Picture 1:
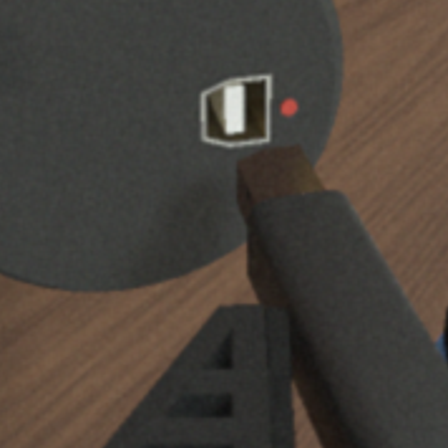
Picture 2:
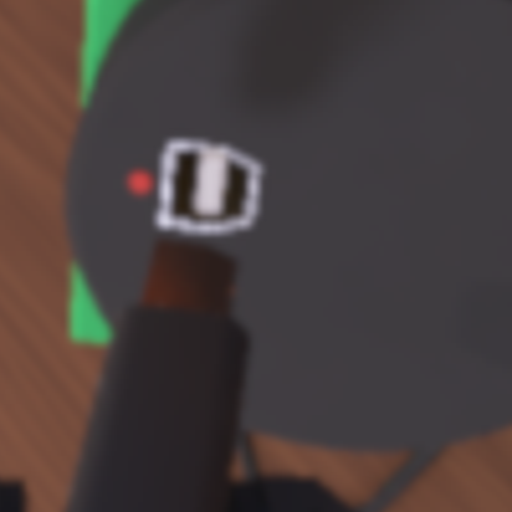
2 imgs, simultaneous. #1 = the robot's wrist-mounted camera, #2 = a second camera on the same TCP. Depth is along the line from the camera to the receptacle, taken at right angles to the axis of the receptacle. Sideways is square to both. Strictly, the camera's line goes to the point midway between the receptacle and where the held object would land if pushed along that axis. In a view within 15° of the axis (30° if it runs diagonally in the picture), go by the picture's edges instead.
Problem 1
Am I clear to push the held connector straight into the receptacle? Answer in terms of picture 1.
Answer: Yes. It's lined up and straight, so guide it straight in.
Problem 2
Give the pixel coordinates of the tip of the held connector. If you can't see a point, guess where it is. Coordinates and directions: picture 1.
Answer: (267, 177)
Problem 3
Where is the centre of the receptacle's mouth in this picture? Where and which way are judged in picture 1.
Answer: (235, 112)
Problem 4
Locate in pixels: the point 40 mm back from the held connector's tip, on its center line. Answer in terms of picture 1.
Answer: (386, 411)
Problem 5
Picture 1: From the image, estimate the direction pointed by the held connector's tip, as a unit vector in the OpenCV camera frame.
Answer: [-0.24, -0.48, 0.84]
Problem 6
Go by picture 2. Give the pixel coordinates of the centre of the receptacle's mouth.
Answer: (209, 189)
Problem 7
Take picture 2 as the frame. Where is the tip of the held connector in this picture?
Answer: (194, 278)
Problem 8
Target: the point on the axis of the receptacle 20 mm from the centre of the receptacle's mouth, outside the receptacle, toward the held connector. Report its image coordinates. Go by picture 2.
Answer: (186, 308)
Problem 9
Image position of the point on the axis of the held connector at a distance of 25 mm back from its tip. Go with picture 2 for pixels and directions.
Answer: (158, 463)
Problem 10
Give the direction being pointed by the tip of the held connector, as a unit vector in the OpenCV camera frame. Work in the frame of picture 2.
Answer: [0.24, -0.55, 0.80]
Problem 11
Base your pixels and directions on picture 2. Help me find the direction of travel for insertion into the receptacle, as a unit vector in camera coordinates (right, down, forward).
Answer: [0.24, -0.55, 0.80]
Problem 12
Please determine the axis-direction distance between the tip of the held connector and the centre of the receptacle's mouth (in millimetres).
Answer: 15 mm
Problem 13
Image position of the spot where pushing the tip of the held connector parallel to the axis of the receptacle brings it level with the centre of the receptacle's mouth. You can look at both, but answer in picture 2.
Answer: (211, 188)
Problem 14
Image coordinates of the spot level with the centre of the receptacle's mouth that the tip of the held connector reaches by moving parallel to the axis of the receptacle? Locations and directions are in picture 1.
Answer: (234, 113)
